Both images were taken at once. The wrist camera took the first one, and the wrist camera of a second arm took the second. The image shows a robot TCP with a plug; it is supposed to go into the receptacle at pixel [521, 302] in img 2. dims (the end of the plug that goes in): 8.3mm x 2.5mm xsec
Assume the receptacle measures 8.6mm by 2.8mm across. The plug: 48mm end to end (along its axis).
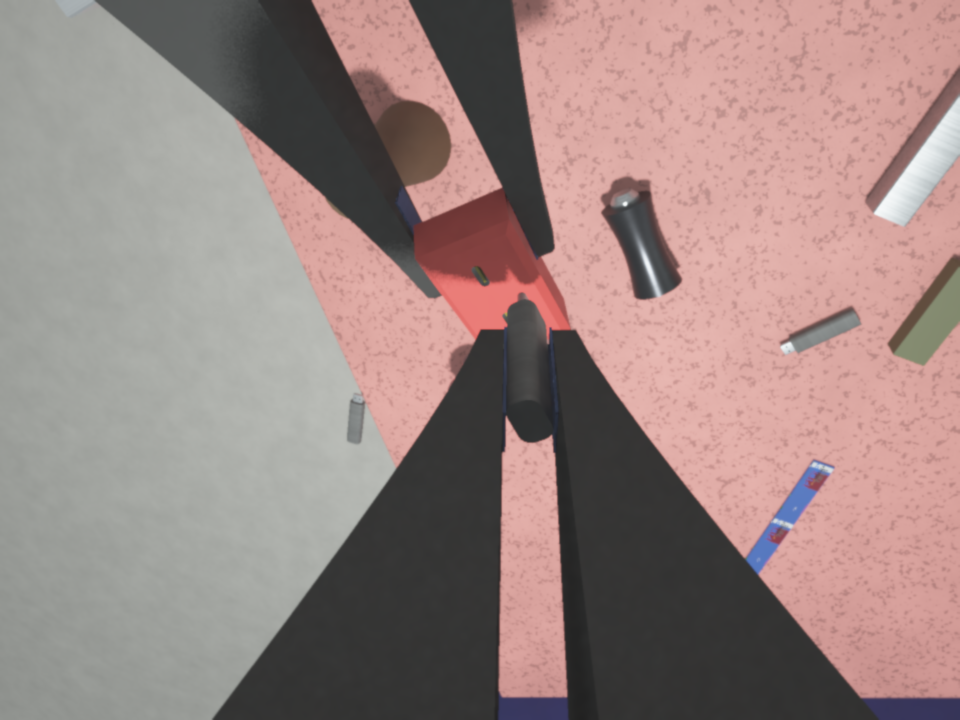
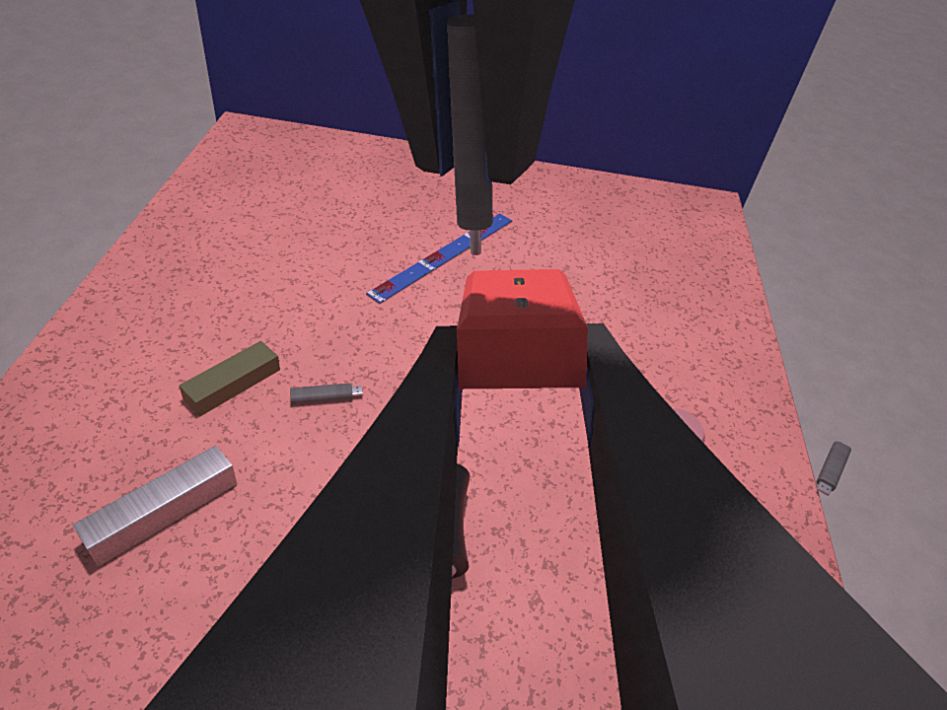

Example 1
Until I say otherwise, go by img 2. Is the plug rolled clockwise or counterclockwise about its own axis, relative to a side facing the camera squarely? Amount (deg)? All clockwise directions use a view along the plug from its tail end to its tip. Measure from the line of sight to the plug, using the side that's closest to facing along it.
clockwise, 1 deg

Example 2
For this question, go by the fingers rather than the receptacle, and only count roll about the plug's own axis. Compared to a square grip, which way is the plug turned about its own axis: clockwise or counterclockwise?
counterclockwise

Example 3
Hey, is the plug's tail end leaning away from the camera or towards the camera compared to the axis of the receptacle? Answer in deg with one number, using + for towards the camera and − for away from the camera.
17

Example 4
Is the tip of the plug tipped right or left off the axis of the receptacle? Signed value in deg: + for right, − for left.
0

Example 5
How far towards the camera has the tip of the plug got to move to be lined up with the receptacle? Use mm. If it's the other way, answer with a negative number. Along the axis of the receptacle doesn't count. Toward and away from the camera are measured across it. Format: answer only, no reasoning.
4.2
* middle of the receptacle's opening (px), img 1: [480, 276]
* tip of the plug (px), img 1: [526, 304]
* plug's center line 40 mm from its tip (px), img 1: [529, 399]
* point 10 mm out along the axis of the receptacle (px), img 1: [484, 302]
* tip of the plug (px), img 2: [476, 247]
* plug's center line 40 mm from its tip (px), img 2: [469, 62]
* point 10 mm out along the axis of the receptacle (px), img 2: [521, 259]
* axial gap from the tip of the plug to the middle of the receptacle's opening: 12.0 mm
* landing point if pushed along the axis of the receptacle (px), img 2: [477, 298]
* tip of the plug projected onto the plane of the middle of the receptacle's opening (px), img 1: [520, 272]
